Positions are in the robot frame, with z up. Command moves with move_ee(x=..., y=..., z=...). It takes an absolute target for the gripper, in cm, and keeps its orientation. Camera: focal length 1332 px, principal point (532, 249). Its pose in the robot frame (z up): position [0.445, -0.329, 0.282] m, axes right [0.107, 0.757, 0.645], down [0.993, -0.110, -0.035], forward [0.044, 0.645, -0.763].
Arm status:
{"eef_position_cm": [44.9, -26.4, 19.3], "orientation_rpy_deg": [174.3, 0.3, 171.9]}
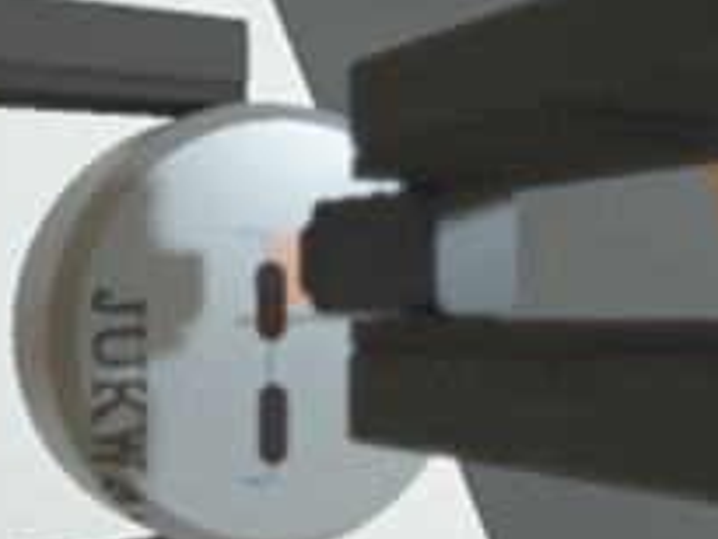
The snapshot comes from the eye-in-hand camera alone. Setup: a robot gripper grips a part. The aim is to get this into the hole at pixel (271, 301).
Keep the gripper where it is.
move_ee(x=44.9, y=-26.4, z=19.3)

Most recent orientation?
[174.3, 0.3, 171.9]

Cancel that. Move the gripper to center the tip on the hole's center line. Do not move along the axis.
move_ee(x=45.3, y=-26.3, z=19.3)
